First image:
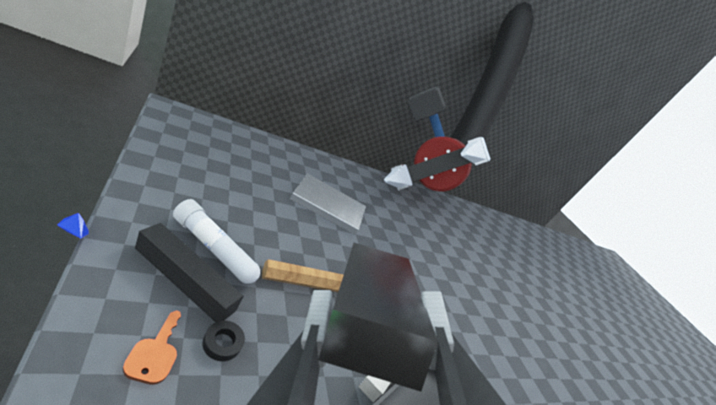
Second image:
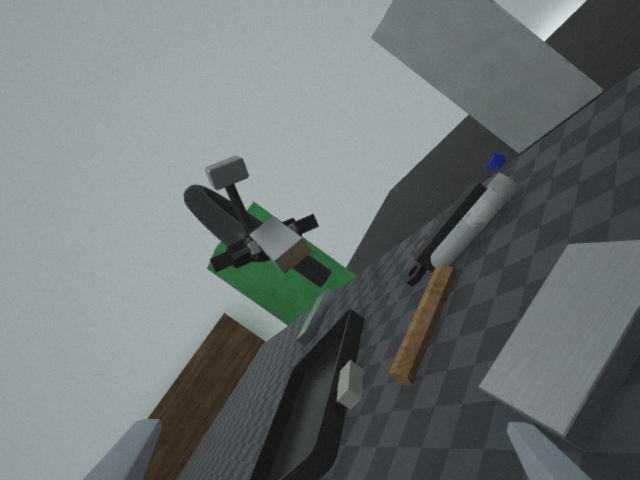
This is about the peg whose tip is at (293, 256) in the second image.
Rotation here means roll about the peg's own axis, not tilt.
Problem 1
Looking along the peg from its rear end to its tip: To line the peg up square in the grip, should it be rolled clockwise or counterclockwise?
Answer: counterclockwise

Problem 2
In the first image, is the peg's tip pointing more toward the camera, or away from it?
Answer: away

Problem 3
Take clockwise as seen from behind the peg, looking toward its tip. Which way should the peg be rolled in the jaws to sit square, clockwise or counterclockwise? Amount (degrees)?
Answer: 16° counterclockwise

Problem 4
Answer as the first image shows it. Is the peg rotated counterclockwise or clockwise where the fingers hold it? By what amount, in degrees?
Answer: 16° clockwise
